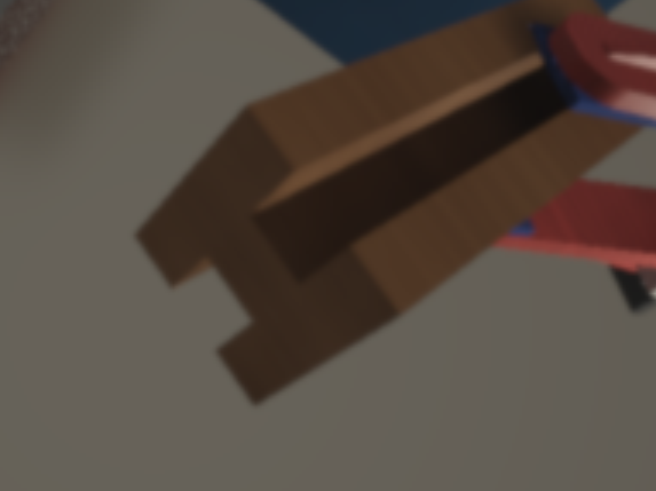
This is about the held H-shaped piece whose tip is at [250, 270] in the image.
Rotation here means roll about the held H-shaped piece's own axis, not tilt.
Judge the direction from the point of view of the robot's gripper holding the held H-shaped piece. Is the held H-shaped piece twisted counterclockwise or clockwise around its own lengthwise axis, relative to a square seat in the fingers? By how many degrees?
Counterclockwise, 4°
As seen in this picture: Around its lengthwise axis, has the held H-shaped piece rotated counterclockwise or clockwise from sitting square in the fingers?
Clockwise
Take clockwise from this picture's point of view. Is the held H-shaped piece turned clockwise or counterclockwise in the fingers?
Clockwise
